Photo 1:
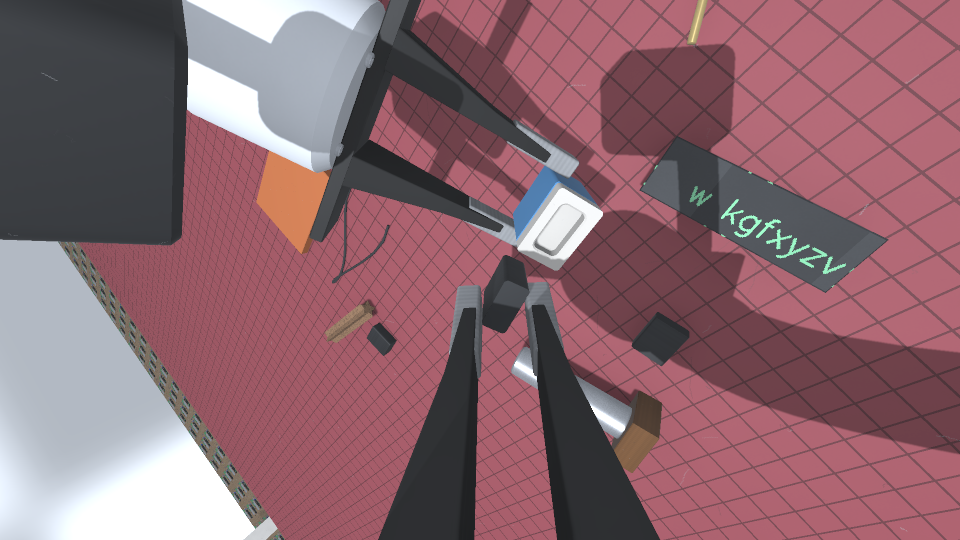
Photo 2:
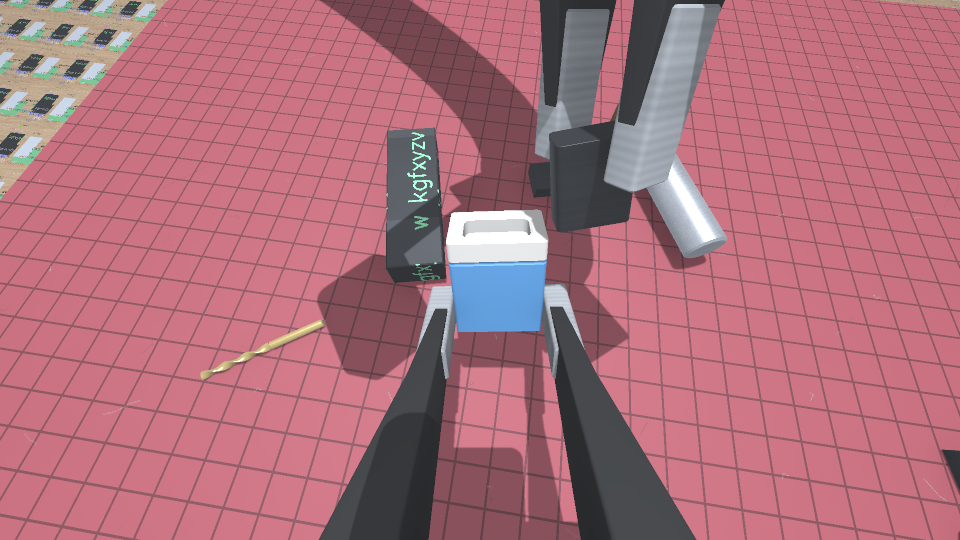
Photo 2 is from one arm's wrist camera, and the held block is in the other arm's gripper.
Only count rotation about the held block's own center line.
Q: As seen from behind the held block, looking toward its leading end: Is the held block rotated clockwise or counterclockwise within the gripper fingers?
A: Clockwise
